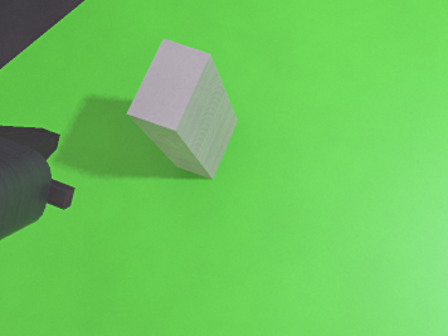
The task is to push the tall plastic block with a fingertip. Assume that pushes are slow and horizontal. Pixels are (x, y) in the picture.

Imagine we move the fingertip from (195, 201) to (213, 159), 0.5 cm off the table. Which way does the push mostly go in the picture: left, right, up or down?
up

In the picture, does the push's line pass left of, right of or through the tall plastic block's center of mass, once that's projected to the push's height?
Right of it

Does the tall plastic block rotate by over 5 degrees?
Yes
